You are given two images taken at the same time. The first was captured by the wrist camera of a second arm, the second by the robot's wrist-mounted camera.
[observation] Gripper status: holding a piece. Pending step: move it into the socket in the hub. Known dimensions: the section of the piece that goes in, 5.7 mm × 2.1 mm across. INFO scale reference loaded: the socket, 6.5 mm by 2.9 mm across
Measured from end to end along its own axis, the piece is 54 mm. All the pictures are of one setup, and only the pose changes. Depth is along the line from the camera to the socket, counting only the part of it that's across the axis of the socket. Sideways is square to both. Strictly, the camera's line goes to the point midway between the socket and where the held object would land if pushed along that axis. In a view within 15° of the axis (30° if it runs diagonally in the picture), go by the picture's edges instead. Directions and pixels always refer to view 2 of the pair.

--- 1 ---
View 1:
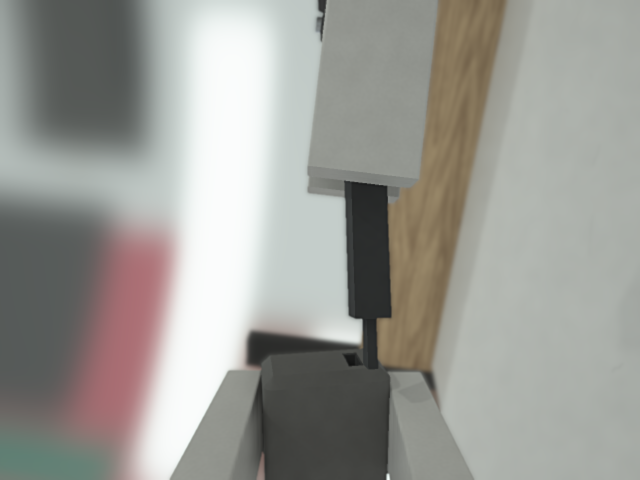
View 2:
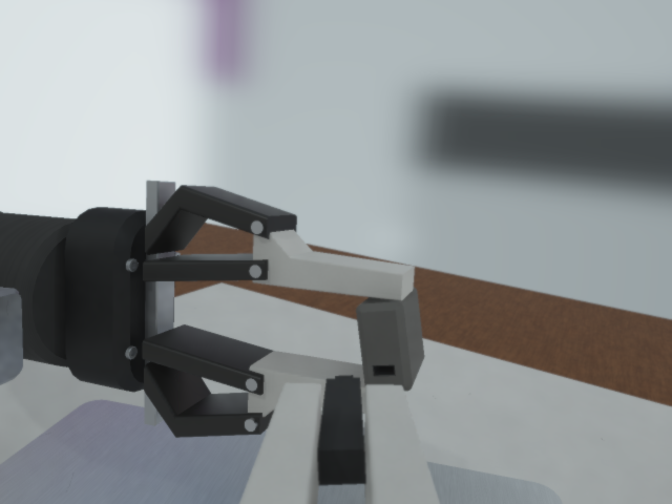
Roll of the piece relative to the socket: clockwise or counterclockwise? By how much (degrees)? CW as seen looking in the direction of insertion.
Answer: Clockwise, 4 degrees
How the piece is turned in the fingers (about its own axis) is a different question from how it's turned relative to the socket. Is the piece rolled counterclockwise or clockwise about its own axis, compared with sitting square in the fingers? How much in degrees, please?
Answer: Counterclockwise, 4 degrees
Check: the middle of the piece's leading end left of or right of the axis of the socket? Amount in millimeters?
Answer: Left, 12 mm
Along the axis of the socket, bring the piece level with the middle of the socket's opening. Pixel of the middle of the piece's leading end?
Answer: (347, 374)
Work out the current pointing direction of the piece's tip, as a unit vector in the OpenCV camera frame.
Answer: [0.02, -0.08, 1.00]

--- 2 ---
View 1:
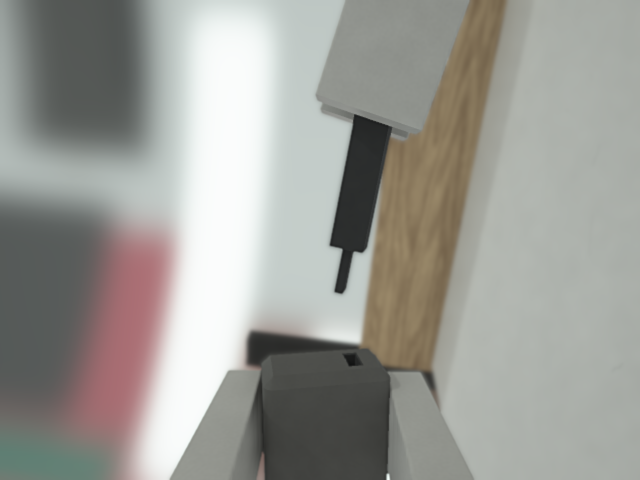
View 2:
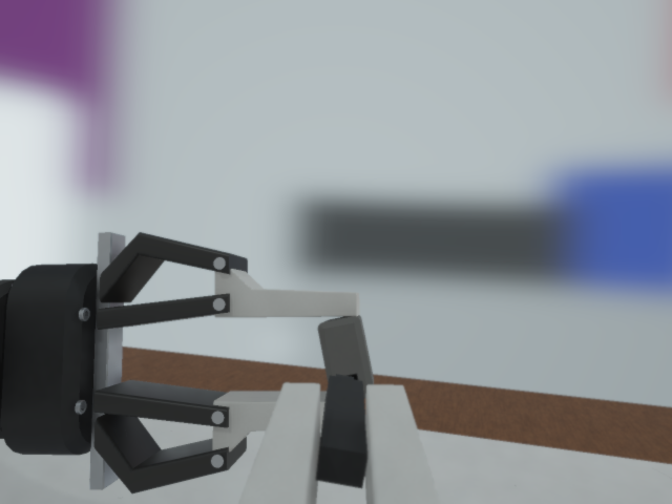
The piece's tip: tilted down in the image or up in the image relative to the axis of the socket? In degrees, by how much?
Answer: Up, 11 degrees
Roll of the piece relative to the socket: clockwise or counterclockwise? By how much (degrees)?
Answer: Clockwise, 22 degrees
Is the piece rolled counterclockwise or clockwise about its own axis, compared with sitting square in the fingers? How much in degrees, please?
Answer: Clockwise, 9 degrees
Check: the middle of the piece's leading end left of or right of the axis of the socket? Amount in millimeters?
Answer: Left, 1 mm
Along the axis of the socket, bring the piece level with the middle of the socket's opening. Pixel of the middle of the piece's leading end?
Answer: (346, 371)
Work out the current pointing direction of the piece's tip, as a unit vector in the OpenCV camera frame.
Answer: [0.02, -0.08, 1.00]

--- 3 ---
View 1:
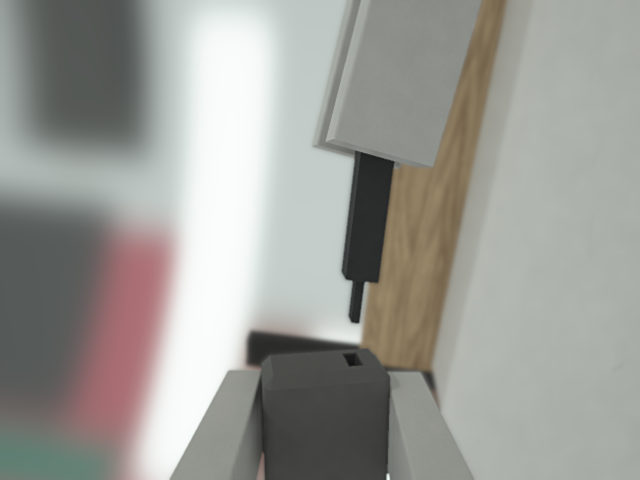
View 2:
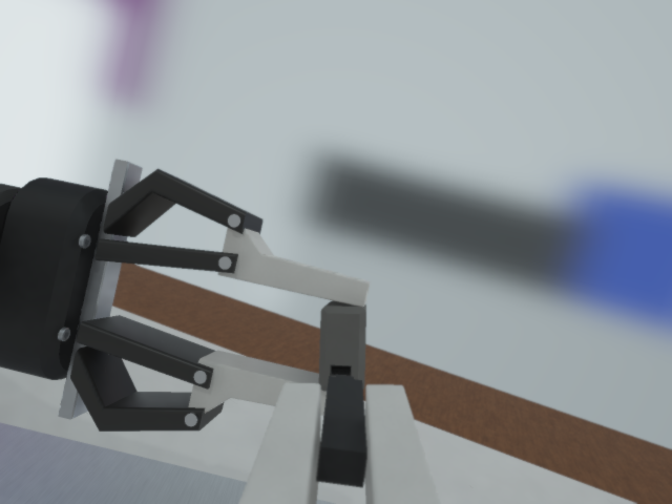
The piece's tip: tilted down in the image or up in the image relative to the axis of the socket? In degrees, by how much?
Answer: Up, 7 degrees
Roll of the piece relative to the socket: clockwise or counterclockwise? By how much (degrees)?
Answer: Clockwise, 6 degrees
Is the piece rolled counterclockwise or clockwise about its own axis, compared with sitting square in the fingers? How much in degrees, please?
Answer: Clockwise, 7 degrees
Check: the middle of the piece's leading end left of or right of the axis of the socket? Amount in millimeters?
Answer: Right, 2 mm
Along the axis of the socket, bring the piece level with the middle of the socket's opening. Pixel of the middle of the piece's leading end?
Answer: (345, 372)
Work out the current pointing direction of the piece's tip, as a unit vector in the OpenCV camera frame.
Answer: [0.02, -0.08, 1.00]

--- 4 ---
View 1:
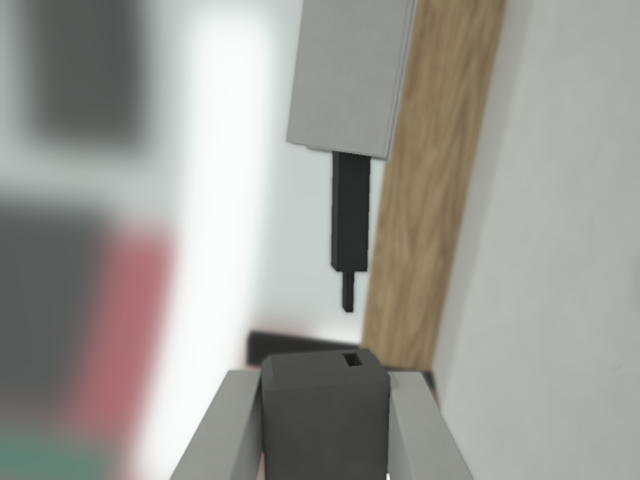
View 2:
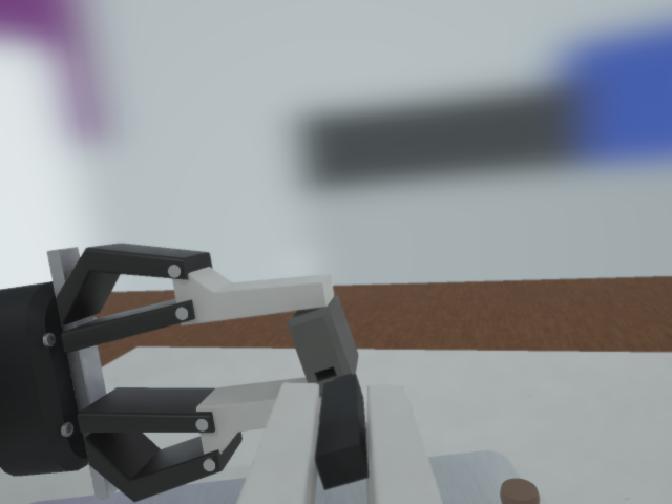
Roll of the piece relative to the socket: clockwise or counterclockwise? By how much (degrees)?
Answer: Clockwise, 2 degrees
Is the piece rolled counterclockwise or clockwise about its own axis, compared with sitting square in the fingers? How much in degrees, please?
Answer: Counterclockwise, 18 degrees
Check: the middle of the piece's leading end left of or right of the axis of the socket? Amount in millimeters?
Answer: Right, 6 mm
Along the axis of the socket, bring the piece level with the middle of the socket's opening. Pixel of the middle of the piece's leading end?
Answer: (346, 368)
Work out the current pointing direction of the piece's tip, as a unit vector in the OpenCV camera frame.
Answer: [0.02, -0.08, 1.00]

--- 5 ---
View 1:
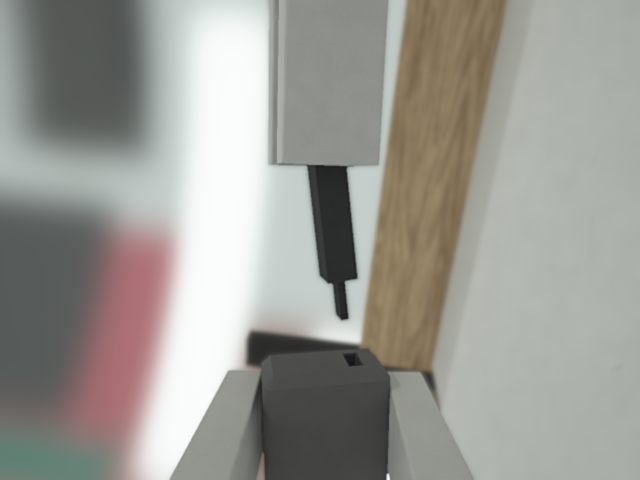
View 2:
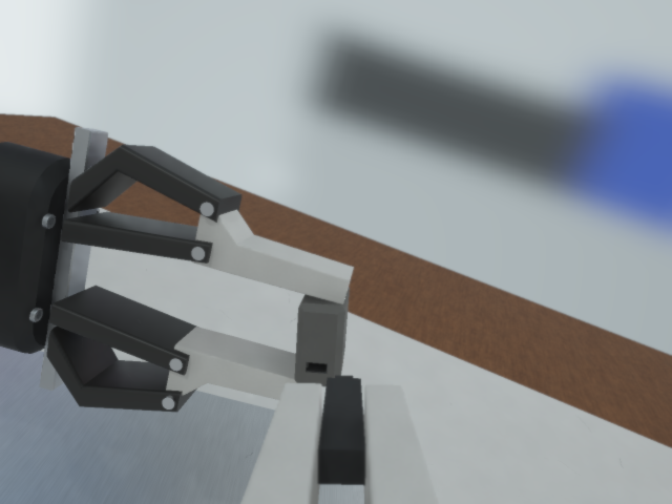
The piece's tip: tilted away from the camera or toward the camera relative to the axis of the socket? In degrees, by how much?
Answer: Away, 6 degrees
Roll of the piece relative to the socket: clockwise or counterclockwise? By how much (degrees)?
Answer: Counterclockwise, 3 degrees
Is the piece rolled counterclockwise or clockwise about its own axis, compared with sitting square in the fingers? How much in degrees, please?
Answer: 0 degrees
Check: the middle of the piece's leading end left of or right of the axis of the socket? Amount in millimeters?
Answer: Right, 9 mm
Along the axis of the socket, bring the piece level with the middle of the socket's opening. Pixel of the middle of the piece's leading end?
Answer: (345, 369)
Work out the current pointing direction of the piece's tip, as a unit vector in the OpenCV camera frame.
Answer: [0.02, -0.08, 1.00]

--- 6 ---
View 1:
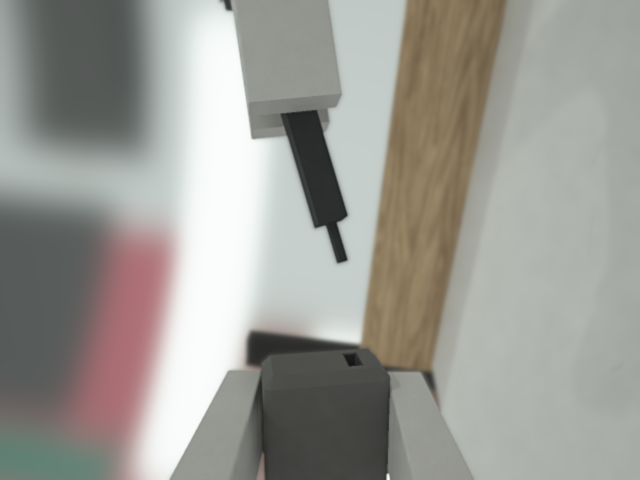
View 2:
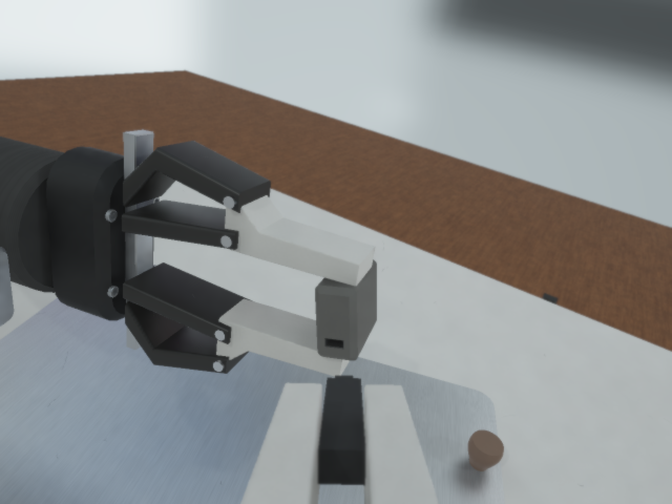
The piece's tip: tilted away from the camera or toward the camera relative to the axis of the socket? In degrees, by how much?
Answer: Away, 20 degrees
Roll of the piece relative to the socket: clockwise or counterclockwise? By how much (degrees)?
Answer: 0 degrees
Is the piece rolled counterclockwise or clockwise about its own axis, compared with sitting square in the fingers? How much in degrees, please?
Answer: 0 degrees
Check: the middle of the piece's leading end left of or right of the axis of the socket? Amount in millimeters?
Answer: Right, 9 mm
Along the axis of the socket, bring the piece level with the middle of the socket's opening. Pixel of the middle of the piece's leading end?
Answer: (361, 346)
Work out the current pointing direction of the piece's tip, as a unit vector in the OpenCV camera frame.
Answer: [0.02, -0.08, 1.00]
